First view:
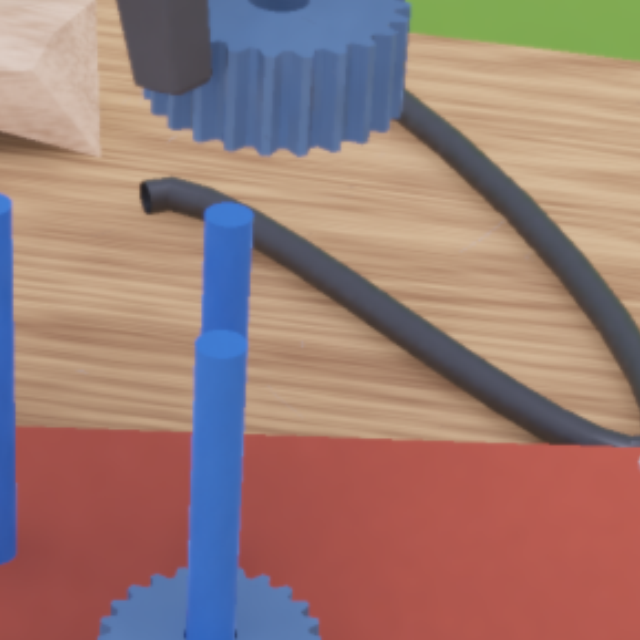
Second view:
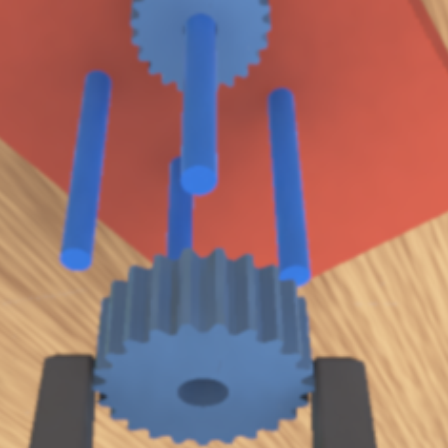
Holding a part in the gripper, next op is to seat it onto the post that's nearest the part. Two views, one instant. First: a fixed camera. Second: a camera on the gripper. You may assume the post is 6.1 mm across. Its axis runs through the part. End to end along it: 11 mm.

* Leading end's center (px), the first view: [274, 94]
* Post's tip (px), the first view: [221, 344]
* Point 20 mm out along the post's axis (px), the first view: [227, 194]
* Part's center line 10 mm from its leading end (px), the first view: [278, 10]
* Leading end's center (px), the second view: [203, 321]
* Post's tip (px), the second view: [198, 180]
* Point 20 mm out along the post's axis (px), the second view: [197, 270]
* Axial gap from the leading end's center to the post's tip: 35.2 mm
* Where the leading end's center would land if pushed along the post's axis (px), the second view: [204, 147]
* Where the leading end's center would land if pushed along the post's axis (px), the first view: [260, 368]
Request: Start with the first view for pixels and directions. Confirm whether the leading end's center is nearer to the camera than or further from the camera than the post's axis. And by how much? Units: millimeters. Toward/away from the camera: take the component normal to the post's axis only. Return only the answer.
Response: 4.8 mm nearer
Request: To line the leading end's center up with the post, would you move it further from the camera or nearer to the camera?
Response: Further
